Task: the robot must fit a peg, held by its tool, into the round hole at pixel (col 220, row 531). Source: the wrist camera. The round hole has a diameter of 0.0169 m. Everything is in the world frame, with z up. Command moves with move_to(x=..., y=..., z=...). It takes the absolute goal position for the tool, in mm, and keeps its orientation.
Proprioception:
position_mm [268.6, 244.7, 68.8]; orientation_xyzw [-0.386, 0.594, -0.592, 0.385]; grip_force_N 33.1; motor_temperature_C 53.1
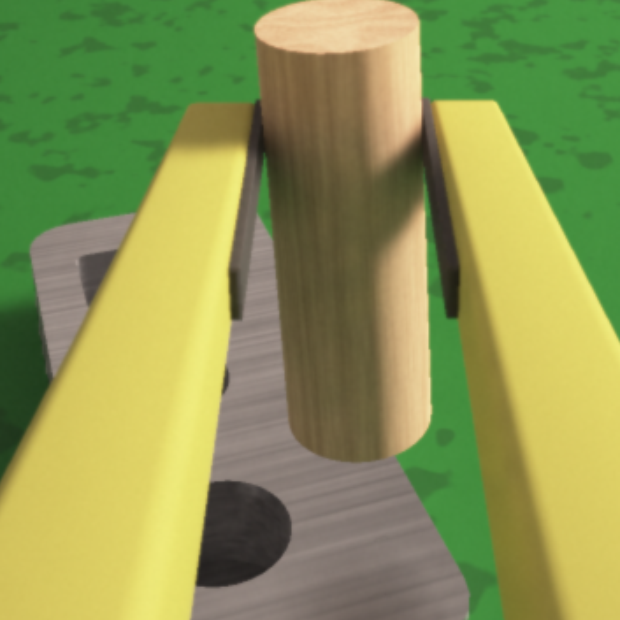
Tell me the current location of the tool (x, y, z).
[268.6, 244.7, 68.8]
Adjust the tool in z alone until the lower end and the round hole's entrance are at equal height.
move_to(x=268.6, y=244.7, z=51.8)
